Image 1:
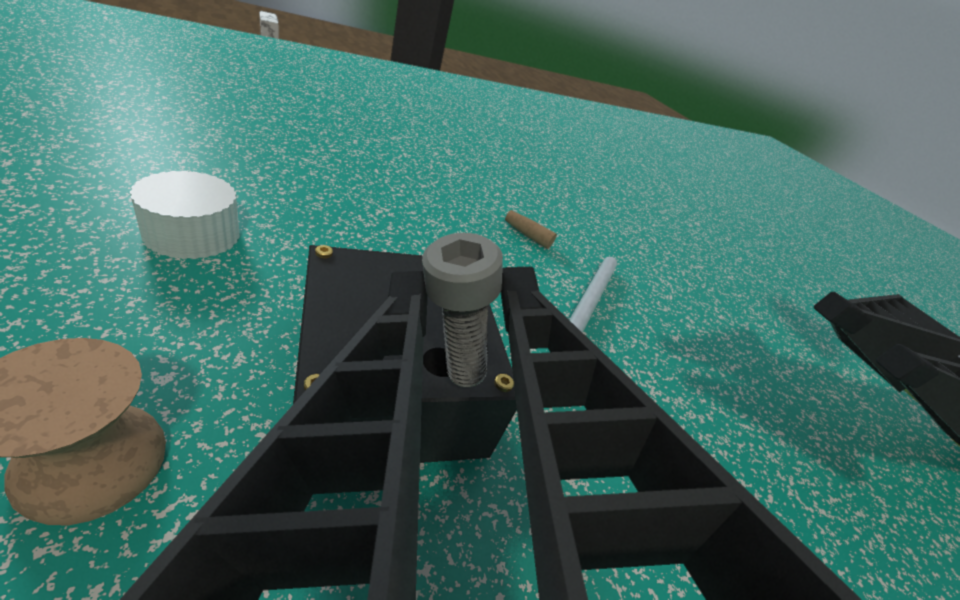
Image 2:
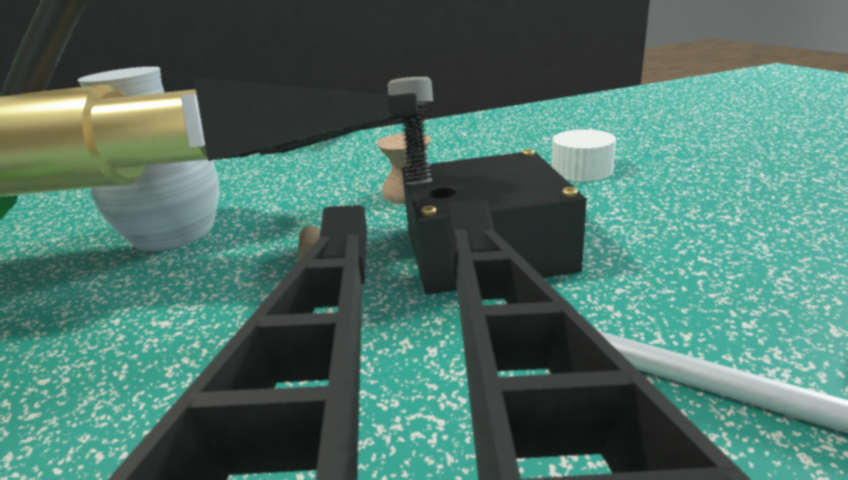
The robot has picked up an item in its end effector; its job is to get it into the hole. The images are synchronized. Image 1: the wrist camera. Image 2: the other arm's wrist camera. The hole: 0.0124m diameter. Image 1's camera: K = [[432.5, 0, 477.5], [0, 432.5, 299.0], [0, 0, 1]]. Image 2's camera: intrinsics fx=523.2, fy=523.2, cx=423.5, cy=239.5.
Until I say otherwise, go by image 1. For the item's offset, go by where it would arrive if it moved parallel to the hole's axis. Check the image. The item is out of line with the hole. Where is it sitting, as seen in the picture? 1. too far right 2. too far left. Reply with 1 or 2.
1

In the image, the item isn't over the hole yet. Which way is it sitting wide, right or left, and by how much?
Right, 8.7 mm

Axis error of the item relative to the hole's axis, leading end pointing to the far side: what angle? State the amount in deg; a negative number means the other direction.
6

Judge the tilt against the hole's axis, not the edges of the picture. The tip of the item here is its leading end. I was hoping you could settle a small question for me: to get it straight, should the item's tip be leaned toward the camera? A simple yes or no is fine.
Yes

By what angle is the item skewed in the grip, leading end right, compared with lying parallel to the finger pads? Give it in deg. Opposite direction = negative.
0

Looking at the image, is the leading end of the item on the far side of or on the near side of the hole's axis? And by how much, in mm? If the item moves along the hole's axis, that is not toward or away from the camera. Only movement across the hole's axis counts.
Near side, 7.6 mm

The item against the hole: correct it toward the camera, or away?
away

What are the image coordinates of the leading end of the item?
(467, 371)

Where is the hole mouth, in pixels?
(441, 361)

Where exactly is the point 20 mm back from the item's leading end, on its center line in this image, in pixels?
(465, 324)

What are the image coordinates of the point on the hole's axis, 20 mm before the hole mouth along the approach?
(456, 317)

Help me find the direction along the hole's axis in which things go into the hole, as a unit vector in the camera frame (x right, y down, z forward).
[-0.27, 0.74, 0.62]

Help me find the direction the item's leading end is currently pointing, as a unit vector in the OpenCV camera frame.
[0.01, 0.74, 0.67]

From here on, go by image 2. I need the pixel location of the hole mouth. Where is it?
(442, 193)

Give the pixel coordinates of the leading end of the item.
(419, 182)

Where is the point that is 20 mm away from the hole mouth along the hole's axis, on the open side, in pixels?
(439, 150)

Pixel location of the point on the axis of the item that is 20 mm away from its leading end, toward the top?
(414, 136)

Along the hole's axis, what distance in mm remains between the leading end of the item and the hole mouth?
8.3 mm

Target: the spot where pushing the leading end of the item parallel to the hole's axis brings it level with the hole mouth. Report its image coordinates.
(420, 199)

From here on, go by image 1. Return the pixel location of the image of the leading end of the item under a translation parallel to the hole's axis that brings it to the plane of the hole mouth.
(460, 388)
